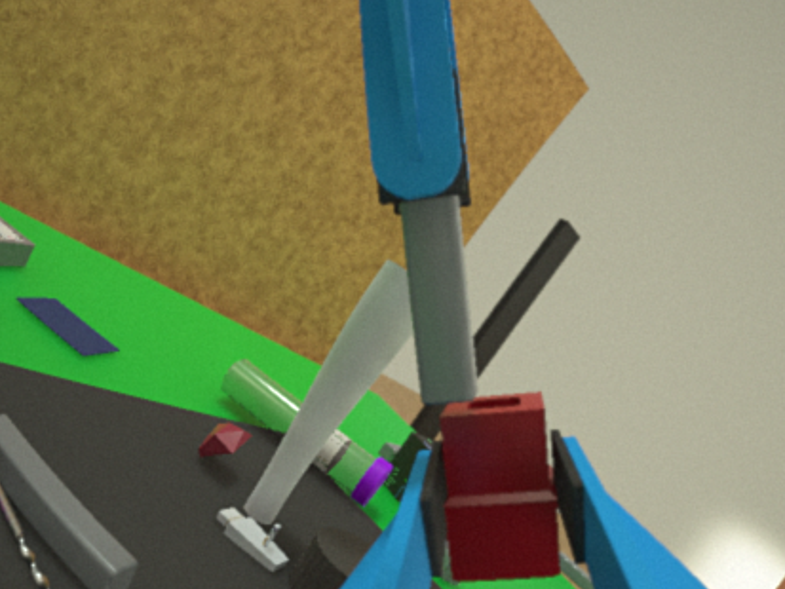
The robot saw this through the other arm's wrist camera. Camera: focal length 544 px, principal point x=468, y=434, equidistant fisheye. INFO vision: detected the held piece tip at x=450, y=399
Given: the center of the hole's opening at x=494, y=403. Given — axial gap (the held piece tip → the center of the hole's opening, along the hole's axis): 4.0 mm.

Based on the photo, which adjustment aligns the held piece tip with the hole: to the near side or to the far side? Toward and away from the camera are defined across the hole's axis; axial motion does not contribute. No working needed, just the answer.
far side
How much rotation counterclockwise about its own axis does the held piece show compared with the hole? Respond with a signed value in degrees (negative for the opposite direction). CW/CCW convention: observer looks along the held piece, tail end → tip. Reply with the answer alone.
0
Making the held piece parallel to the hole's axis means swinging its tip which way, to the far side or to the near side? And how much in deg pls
0 deg
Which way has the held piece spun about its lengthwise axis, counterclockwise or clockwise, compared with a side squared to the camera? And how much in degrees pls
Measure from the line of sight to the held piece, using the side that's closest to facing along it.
clockwise, 8 deg
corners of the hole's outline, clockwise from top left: x=470, y=400, x=520, y=396, x=520, y=405, x=465, y=410
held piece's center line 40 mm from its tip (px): x=433, y=235
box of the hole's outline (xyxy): [465, 396, 520, 410]
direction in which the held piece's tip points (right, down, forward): [0.10, 0.97, 0.23]
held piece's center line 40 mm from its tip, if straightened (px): x=433, y=235
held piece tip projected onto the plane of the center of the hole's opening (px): x=452, y=415
